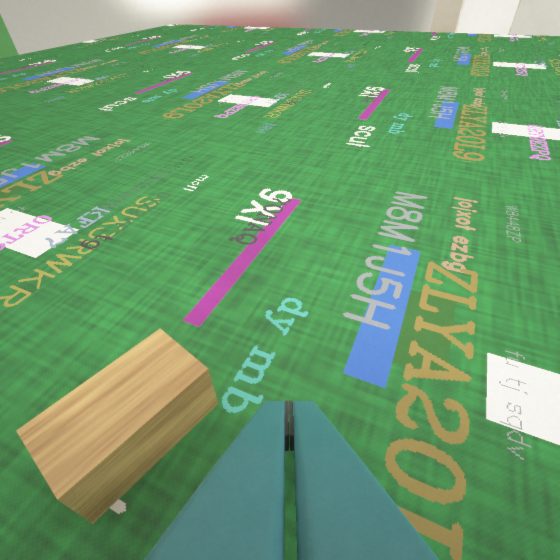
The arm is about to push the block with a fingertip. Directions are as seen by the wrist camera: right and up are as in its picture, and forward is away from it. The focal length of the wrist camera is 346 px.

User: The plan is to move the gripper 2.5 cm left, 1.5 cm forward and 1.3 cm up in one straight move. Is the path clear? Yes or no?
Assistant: No

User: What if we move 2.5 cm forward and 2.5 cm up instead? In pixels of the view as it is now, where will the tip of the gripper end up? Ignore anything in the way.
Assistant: (286, 323)
